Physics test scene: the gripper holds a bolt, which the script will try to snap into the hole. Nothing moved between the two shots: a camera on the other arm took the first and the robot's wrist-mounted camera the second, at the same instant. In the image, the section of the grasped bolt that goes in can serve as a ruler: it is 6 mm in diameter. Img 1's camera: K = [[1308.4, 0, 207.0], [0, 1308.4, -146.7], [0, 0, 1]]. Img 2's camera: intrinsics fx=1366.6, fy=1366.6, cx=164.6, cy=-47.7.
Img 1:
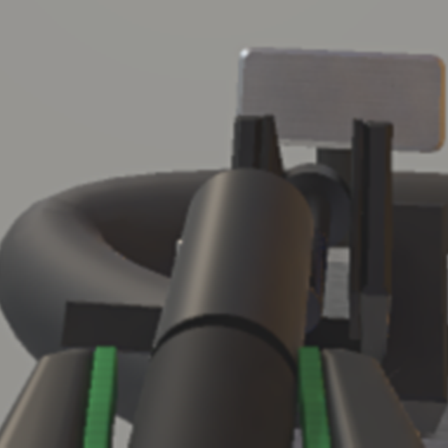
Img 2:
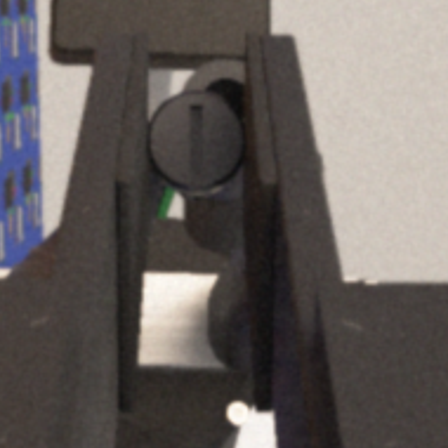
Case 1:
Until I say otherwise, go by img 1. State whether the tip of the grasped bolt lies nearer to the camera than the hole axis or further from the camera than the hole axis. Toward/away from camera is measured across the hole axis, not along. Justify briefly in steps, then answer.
Tip at (297, 309), hole at (250, 224)
Gap along the axis ≈ 5.9 mm
Pushed straight in, it lands at (293, 342)
Its miss has a component of 109.3 px further from the camera
Scale that way ≈ 7.96 px/mm
Offset = 109.3 / 7.96 = 13.7 mm
Final answer: further

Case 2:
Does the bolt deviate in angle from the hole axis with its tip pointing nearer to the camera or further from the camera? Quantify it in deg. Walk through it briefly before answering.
Tip at (297, 309)
30 mm back along its center line: (309, 221)
If it were straight, that would be at (311, 173)
The difference has a component of 44.5 px further from the camera
At about 6.48 px/mm, that's 44.5 / 6.48 = 6.9 mm
Its rear end leans asin(6.9 / 30) = 13° that way, so its tip points nearer to the camera
Final answer: 13° nearer
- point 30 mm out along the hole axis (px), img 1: (273, 95)
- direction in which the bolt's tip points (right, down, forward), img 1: [-0.12, 0.06, -0.99]
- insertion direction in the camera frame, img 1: [-0.13, 0.28, -0.95]
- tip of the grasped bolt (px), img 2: (194, 180)
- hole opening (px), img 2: (226, 101)
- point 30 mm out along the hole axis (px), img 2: (231, 7)
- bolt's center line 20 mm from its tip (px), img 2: (195, 161)
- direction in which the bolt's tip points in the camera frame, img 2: [0.01, 0.28, 0.96]
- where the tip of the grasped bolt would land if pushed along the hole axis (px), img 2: (194, 194)

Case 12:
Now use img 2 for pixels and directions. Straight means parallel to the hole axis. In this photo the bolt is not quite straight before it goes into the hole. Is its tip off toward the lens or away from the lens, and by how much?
Away from the lens, 13°

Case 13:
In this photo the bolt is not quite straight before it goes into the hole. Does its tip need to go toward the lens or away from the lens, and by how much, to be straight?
Toward the lens, 13°
